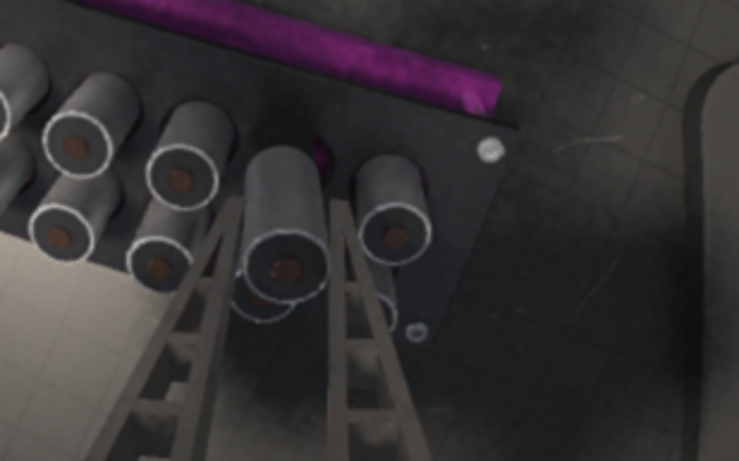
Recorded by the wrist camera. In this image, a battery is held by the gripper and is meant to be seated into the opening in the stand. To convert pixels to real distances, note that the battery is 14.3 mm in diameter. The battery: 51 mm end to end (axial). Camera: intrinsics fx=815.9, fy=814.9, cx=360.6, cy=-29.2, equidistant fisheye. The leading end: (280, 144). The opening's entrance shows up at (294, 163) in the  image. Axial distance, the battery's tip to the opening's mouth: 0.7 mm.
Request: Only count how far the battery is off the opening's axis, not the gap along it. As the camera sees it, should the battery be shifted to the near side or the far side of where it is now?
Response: the far side

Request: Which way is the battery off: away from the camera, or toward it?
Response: toward

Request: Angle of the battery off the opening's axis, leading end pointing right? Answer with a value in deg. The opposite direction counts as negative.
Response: -5

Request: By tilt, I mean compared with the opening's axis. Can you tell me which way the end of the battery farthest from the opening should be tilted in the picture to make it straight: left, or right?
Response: Left
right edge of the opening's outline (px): (329, 168)
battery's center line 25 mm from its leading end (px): (282, 197)
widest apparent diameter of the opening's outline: 71 px
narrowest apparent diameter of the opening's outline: 63 px
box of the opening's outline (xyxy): [259, 131, 329, 194]
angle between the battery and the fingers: 6 degrees
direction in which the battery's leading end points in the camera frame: [-0.11, -0.20, 0.97]
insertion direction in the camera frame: [-0.03, -0.20, 0.98]
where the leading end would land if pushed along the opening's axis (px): (280, 143)
